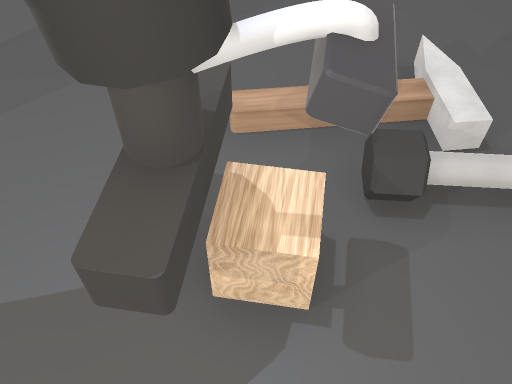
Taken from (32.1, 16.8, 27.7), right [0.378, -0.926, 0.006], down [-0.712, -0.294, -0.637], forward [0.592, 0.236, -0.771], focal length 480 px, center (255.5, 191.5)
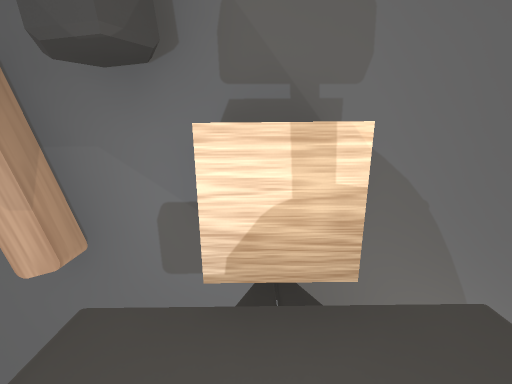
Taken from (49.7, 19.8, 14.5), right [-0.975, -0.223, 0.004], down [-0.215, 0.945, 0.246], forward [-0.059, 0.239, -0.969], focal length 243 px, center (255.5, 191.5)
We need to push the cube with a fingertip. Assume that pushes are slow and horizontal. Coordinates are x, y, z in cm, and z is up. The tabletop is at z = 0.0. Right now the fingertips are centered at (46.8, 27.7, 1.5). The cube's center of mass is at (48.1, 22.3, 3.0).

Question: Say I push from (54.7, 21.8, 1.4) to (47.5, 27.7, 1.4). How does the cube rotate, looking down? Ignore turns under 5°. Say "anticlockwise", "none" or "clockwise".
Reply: anticlockwise
